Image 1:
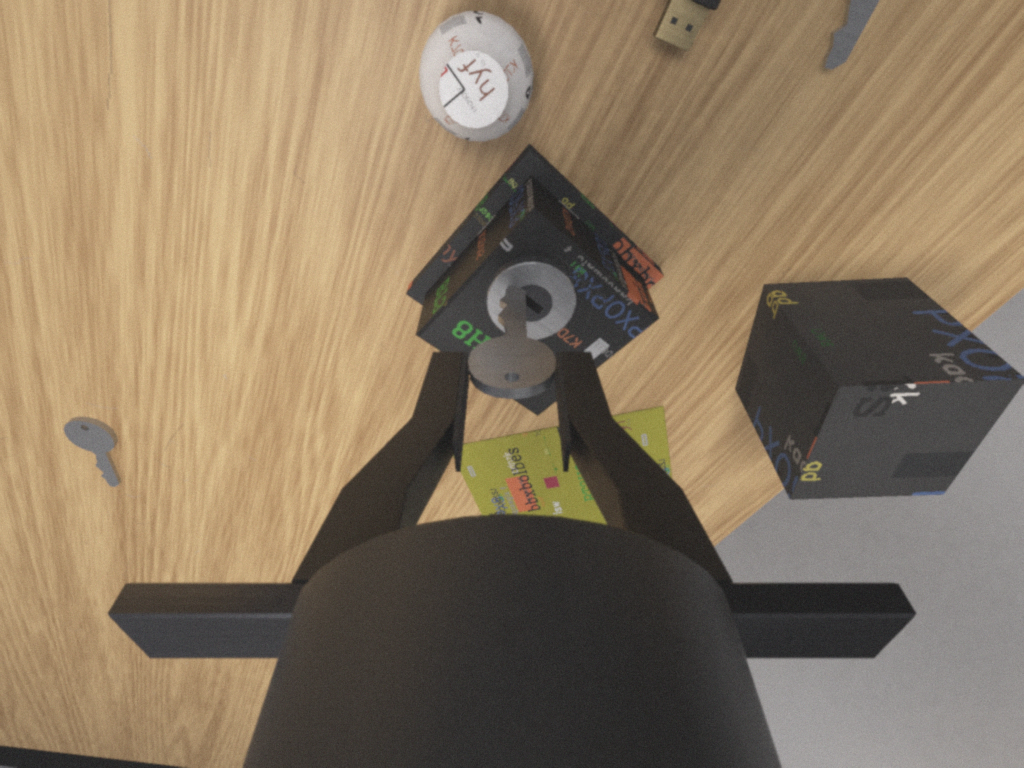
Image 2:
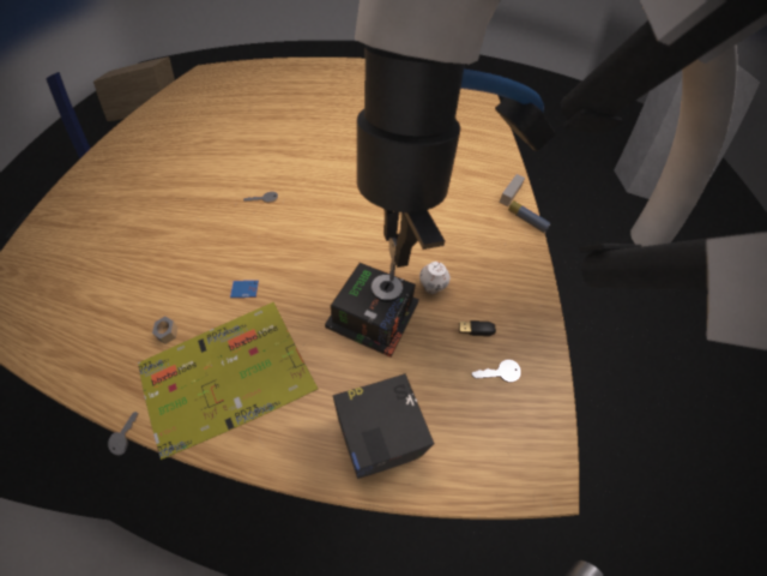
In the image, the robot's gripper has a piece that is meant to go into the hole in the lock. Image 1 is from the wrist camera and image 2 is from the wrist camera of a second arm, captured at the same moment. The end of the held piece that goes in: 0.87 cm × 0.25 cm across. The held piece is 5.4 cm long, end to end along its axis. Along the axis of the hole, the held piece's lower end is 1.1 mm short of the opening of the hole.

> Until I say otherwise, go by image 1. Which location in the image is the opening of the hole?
(531, 303)
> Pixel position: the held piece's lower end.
(511, 289)
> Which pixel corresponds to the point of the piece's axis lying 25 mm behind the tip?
(511, 331)
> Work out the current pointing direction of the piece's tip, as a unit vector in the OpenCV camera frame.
[0.00, -0.64, 0.77]
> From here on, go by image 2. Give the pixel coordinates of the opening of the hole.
(386, 286)
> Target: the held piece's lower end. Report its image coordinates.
(391, 279)
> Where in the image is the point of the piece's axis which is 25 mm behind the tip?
(393, 263)
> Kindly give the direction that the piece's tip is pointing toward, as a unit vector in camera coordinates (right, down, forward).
[-0.02, 0.61, 0.79]
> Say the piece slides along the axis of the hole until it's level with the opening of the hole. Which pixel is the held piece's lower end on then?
(390, 280)
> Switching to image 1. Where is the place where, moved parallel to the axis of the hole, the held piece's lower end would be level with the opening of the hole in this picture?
(511, 287)
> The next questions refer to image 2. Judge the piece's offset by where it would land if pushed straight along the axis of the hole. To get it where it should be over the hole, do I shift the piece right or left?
left
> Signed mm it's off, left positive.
-3.2 mm
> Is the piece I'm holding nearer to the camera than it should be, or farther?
It's farther than it should be.
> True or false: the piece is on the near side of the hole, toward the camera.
False
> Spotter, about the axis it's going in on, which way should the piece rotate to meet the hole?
Clockwise
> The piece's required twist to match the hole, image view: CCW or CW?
CW
